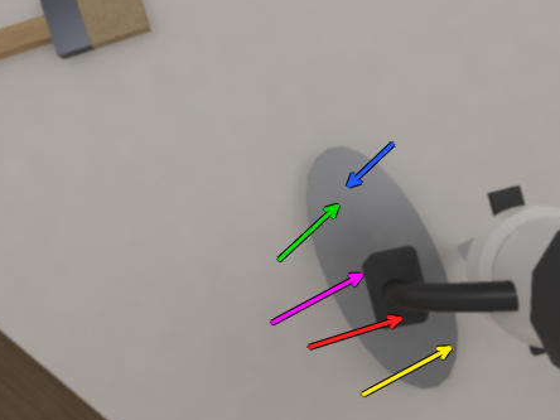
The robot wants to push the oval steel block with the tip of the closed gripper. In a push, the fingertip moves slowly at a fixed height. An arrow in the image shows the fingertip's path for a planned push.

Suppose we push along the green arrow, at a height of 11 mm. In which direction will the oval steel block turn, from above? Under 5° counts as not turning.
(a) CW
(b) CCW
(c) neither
a
